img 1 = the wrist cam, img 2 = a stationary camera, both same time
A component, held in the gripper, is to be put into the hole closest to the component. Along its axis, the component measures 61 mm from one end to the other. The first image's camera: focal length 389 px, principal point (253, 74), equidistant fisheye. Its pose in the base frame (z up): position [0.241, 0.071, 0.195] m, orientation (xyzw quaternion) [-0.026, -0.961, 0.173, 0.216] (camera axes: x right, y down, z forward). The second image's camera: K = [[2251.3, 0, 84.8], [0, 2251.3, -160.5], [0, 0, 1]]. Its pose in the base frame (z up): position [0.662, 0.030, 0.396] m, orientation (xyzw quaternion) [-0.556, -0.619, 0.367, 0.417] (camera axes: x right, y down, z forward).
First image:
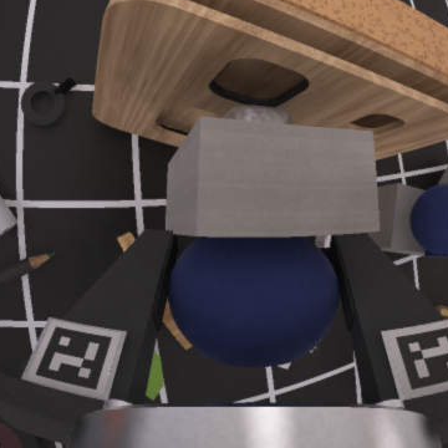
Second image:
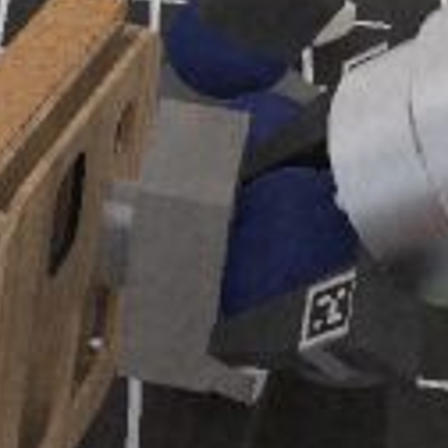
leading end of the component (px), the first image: (252, 119)
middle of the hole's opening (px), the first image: (256, 86)
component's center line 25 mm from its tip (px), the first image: (252, 213)
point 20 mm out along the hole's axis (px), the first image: (244, 156)
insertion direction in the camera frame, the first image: [0.16, -0.89, 0.44]
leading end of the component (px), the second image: (102, 229)
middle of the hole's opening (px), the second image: (66, 214)
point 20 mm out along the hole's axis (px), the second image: (144, 237)
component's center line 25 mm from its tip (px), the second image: (204, 247)
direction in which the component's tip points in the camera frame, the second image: [-0.98, -0.15, 0.13]
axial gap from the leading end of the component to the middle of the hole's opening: 9 mm
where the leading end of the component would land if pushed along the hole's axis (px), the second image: (67, 219)
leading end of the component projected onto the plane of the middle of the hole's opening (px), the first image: (257, 90)

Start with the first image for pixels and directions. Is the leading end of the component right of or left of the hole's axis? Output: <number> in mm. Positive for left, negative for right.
0

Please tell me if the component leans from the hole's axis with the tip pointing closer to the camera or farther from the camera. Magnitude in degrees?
2 degrees closer

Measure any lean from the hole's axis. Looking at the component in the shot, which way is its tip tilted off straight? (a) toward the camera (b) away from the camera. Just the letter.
a

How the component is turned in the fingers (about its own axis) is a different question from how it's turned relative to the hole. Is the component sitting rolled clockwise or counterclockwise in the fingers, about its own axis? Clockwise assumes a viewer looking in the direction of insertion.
clockwise

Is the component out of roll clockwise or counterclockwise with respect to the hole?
counterclockwise

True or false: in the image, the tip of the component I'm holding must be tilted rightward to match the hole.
True

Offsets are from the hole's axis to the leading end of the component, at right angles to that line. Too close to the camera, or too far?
Too far.

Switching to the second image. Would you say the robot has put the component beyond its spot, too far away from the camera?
Yes

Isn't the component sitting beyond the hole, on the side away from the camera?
Yes
